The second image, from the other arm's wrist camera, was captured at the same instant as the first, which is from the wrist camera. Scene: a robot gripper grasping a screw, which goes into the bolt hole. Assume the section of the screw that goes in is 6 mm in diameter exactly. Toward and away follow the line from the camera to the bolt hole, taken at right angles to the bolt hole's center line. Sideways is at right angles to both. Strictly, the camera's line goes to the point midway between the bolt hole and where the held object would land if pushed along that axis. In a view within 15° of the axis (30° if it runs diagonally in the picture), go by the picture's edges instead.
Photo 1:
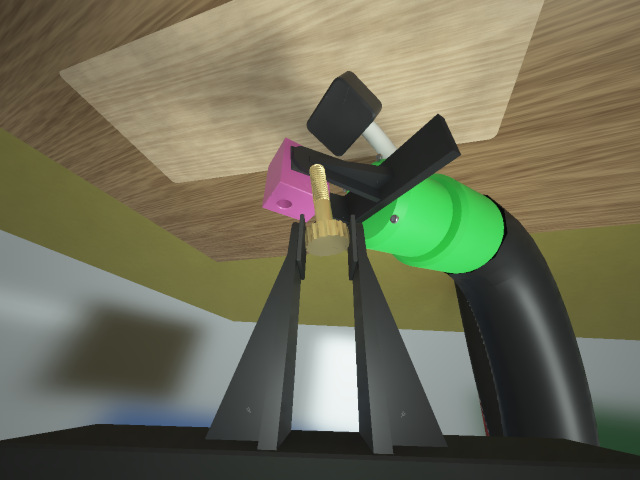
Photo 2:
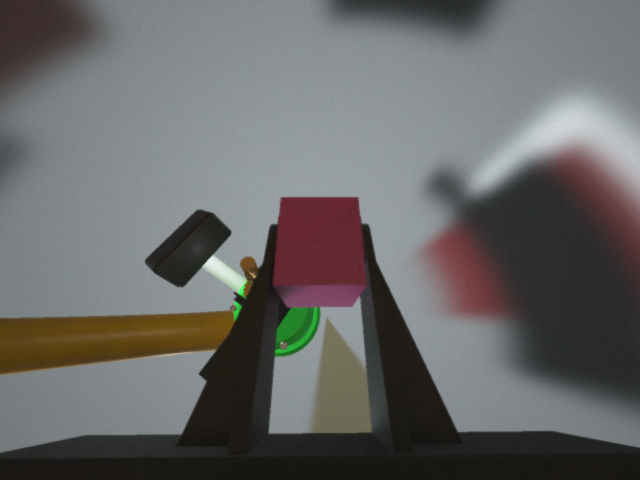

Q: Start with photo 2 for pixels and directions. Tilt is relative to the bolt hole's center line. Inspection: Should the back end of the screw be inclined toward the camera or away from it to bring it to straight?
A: The back end should be inclined 4° away from the camera.
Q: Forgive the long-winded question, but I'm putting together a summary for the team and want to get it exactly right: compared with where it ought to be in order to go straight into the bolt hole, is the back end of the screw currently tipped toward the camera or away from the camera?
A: Toward
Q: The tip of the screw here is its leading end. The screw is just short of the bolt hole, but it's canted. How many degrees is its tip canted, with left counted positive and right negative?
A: -6°
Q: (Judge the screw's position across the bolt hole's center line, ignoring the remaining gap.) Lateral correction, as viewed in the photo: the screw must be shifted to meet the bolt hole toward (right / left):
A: Right
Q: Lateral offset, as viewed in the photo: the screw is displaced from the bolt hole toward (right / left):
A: Left
